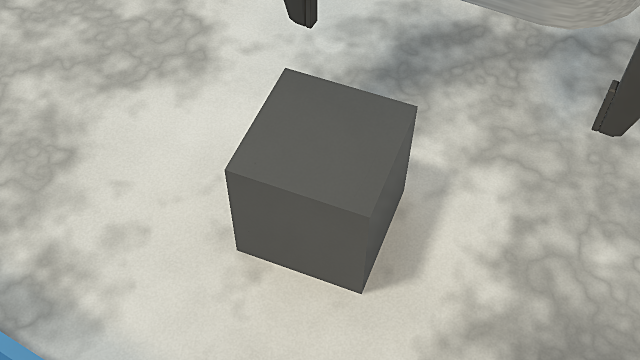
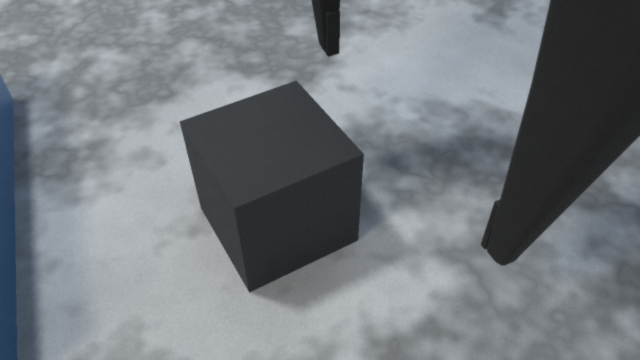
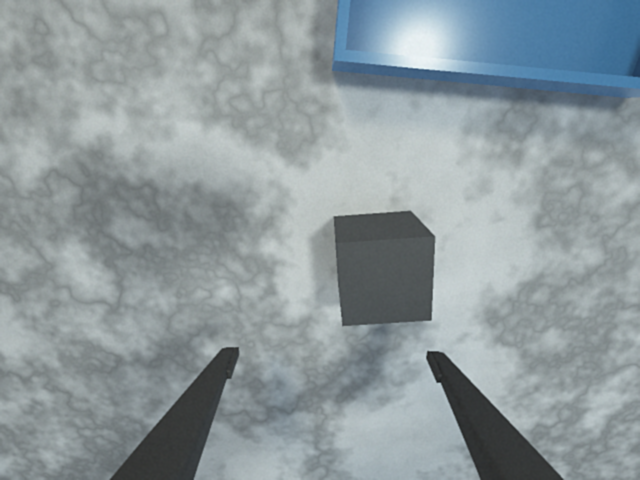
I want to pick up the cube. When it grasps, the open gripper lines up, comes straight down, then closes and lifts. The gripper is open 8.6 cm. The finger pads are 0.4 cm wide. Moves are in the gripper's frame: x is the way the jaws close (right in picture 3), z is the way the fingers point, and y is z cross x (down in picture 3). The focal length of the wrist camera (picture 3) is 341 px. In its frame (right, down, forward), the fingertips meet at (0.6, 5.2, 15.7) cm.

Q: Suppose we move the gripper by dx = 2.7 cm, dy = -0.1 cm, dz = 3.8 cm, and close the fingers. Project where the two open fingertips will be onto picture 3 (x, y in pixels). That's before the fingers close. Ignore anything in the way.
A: (302, 306) and (454, 310)

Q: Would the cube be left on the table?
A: Yes
